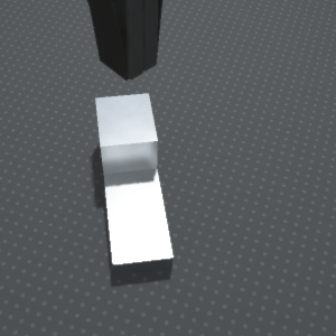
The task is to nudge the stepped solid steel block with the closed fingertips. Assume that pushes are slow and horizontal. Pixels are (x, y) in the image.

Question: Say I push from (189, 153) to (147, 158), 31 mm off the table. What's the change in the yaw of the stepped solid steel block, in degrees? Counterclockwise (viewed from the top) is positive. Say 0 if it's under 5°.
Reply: 0
